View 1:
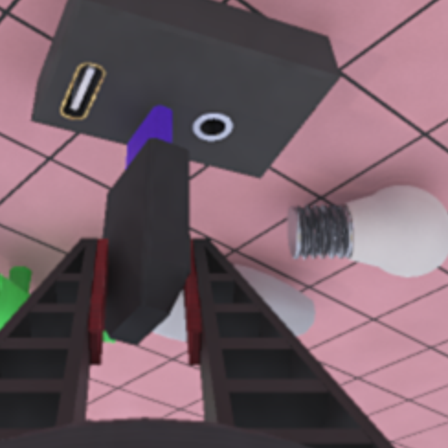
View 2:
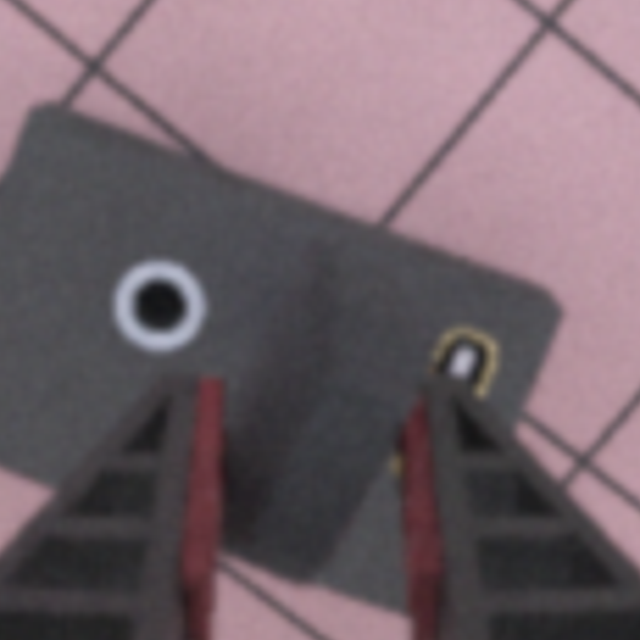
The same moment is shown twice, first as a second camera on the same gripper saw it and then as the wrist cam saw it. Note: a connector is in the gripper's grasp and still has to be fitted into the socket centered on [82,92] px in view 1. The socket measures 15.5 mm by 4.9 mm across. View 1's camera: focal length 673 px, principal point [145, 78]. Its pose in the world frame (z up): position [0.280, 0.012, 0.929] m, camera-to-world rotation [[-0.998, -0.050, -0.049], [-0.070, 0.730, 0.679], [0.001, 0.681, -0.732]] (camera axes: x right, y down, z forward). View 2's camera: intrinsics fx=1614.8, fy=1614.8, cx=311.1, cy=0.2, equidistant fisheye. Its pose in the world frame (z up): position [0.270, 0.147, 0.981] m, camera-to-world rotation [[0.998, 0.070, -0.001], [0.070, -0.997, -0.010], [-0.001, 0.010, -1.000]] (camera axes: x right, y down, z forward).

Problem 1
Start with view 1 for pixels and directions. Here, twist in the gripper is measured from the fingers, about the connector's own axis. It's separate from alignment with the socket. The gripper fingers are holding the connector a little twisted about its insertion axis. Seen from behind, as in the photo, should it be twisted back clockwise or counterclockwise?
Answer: Counterclockwise

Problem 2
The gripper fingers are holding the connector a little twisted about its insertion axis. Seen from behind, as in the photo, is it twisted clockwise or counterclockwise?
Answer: Clockwise

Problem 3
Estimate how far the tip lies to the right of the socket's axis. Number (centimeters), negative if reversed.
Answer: 1.41

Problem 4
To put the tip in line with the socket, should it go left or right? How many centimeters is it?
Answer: 1.41 cm left

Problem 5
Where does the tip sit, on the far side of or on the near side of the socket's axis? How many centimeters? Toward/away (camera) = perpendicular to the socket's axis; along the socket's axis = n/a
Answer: 0.78 cm to the far side

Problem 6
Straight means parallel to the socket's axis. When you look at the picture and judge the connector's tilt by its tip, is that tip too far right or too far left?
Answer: The tip is too far right.

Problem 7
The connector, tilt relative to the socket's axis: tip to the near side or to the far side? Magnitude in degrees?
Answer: 1 degree to the far side

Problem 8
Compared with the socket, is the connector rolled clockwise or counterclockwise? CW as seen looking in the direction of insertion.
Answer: clockwise

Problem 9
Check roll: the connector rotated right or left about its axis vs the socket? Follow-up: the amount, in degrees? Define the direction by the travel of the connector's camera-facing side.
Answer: 6 degrees right

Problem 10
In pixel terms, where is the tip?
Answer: [149, 128]

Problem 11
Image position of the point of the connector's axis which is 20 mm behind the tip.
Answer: [145, 206]

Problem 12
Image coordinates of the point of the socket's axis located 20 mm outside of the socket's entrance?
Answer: [74, 169]

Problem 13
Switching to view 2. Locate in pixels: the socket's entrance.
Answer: [444, 410]

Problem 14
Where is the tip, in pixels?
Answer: [301, 328]

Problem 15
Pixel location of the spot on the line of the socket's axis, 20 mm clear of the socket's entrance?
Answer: [463, 472]

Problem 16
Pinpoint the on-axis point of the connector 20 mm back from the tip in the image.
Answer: [311, 383]

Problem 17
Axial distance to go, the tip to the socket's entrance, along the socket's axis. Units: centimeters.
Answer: 0.21 cm

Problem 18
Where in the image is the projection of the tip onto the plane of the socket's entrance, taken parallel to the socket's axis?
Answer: [301, 324]

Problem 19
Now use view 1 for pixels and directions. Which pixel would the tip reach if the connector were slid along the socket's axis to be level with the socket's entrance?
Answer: [149, 121]
